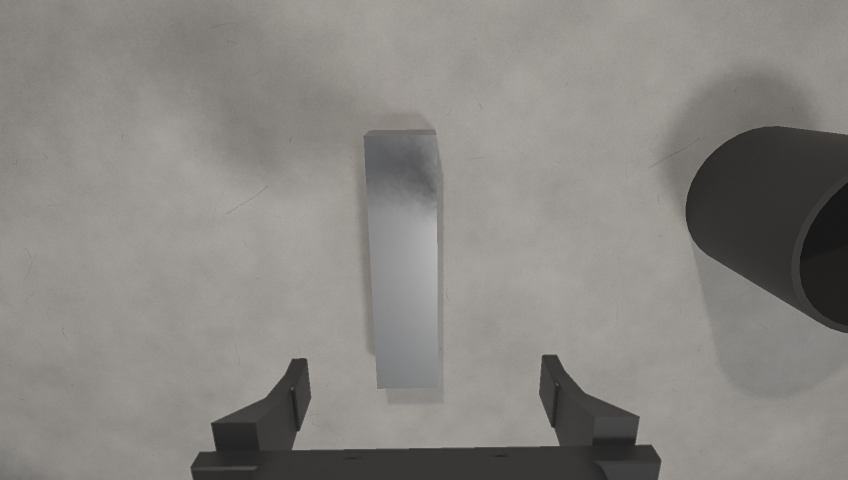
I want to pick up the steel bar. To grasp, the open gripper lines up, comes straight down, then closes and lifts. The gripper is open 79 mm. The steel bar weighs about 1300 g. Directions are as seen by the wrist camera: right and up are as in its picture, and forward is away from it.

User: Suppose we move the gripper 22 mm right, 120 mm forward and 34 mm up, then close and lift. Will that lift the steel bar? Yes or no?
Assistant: No

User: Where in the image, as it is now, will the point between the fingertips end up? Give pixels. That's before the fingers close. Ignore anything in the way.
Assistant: (461, 261)

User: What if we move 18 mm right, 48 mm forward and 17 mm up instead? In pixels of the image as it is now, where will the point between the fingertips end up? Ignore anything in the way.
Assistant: (464, 307)

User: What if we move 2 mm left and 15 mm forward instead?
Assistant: (419, 365)

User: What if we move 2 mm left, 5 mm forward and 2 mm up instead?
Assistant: (418, 366)

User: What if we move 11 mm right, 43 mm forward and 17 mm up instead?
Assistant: (449, 308)
